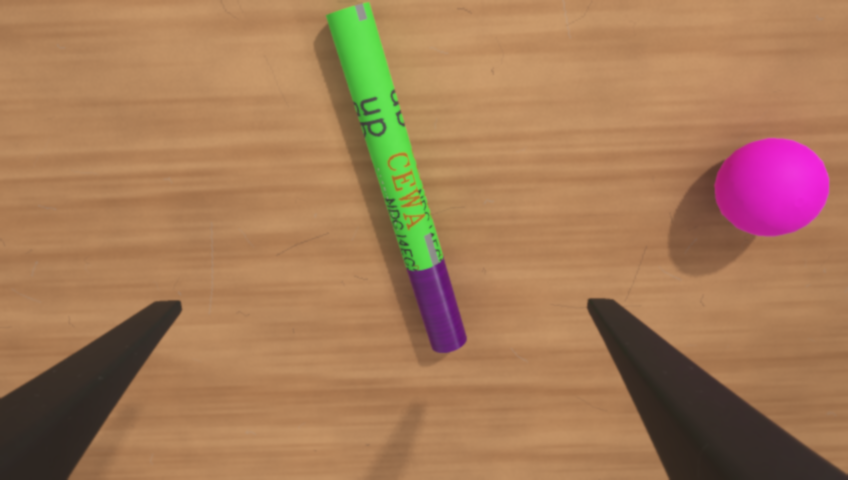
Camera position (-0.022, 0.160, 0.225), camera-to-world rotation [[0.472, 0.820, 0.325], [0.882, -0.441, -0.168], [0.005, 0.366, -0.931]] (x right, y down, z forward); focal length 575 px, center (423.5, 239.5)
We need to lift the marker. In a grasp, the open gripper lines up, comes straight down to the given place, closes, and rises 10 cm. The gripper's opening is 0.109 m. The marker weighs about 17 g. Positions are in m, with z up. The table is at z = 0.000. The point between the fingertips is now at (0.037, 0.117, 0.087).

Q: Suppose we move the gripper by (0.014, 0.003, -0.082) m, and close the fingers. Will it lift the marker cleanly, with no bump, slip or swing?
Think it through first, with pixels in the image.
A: Open fingertips: (286, 235) and (552, 234)
Their height above the table: 0.006 m
Way in: clear.
The fingers overlap it by 0.010 m from their tips.
Width at the pads: 0.016 m
Once gripped, the pads press on it about 15° from head-on.
Weight: about 17 g
Center of mass: (404, 194), 0.019 m horizontally from the middle of where it's gripped
The pads can hold that.
Answer: Yes

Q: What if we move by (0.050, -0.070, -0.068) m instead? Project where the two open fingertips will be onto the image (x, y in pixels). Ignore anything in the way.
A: (182, 389) and (437, 388)

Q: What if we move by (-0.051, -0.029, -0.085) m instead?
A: (125, 130) and (407, 129)
